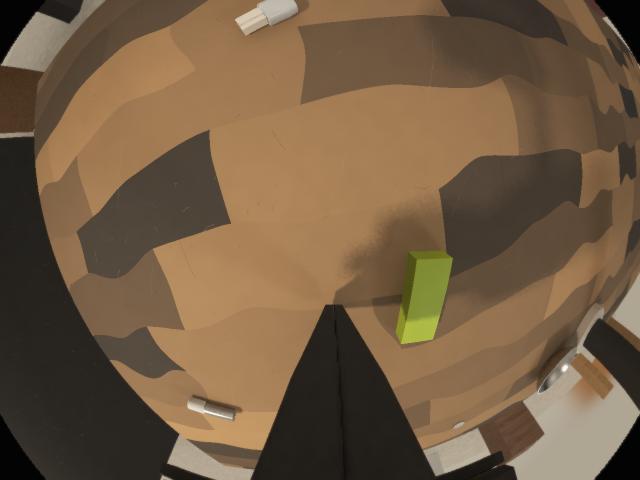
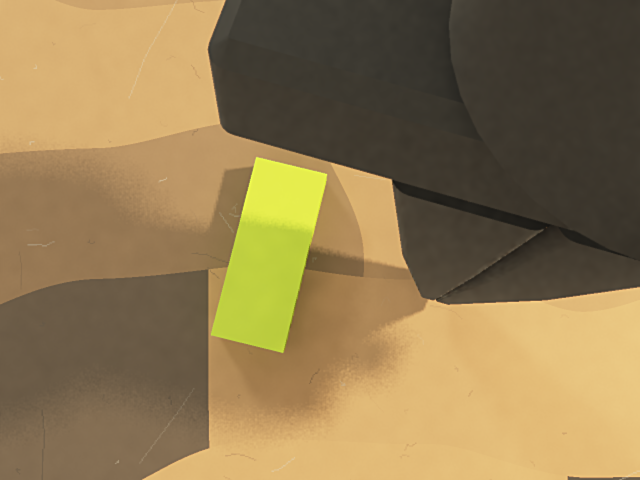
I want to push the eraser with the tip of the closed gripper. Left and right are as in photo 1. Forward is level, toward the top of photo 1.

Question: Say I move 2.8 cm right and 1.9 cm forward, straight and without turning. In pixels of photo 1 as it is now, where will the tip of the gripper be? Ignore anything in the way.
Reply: (383, 279)

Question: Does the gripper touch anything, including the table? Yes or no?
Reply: No
